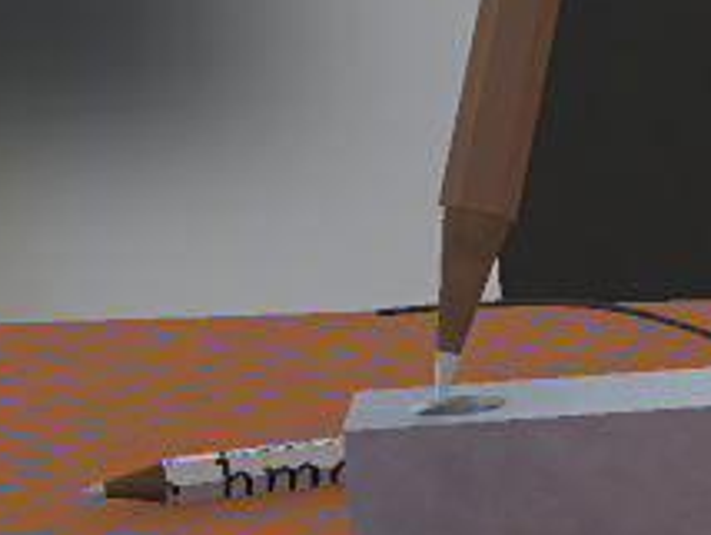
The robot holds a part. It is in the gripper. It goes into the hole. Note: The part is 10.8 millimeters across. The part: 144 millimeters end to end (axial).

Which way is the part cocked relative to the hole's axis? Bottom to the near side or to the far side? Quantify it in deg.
11° to the near side

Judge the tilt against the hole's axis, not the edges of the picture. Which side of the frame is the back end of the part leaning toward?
Right

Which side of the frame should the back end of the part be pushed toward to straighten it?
Left

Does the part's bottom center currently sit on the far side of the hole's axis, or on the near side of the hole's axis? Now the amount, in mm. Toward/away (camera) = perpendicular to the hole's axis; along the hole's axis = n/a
Unclear from this view: somewhere between 4.0 mm to the near side and 6.0 mm to the far side. I'd look again from closer, or from another side.

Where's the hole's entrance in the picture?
(457, 405)

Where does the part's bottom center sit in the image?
(438, 400)

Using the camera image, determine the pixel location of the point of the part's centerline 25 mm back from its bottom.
(476, 216)

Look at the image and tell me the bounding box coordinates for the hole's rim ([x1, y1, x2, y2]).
[414, 396, 501, 414]

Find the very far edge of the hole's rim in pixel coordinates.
(457, 397)

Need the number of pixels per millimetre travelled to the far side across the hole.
1.4

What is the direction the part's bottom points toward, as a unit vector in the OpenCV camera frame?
[-0.20, 0.96, -0.20]

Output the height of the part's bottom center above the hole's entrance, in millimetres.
1.3

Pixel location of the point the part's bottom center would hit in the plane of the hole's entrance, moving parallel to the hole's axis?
(439, 410)

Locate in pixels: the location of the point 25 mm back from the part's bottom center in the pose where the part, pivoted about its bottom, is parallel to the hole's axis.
(426, 214)
